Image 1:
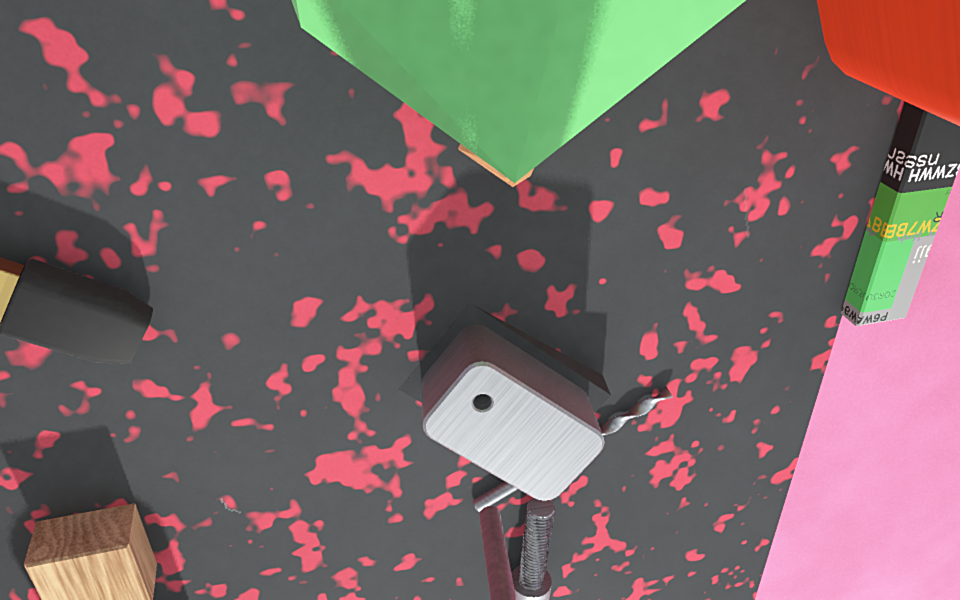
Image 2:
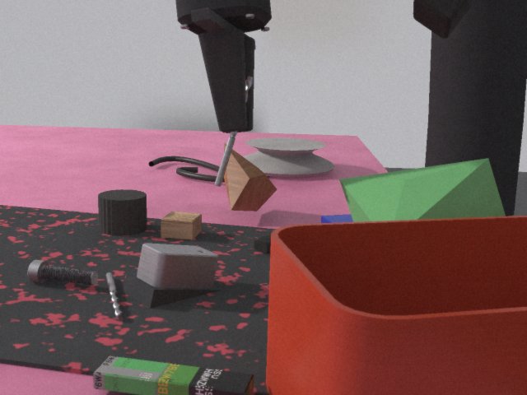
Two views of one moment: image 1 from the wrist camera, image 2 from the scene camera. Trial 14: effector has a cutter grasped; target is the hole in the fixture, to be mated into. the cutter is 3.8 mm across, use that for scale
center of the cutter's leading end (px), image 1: (489, 513)
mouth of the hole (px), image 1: (482, 402)
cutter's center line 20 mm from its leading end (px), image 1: (502, 591)
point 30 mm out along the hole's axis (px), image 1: (495, 490)
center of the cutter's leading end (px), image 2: (217, 185)
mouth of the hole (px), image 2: (201, 251)
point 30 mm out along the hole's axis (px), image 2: (211, 199)
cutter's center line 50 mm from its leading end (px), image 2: (244, 99)
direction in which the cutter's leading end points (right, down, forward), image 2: [-0.30, 0.95, 0.11]
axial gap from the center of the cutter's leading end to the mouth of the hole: 37.8 mm
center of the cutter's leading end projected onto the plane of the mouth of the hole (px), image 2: (204, 251)
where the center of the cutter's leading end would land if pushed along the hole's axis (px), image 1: (474, 398)

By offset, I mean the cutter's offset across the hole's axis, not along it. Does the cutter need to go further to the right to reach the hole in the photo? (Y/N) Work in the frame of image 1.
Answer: Y

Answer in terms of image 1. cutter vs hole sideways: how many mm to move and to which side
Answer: 1.7 mm, right

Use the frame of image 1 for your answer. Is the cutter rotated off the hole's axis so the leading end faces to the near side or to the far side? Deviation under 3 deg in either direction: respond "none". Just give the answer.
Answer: far side

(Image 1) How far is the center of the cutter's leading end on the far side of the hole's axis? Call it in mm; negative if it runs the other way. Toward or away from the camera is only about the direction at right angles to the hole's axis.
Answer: -1.6

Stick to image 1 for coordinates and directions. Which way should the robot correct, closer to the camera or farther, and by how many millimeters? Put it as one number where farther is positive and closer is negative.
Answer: +1.6 mm

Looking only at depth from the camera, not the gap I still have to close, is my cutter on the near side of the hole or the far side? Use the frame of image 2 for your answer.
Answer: It's on the far side.

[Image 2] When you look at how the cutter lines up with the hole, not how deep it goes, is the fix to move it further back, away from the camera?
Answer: No

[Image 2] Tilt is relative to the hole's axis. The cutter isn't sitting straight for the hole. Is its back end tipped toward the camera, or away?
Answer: Toward
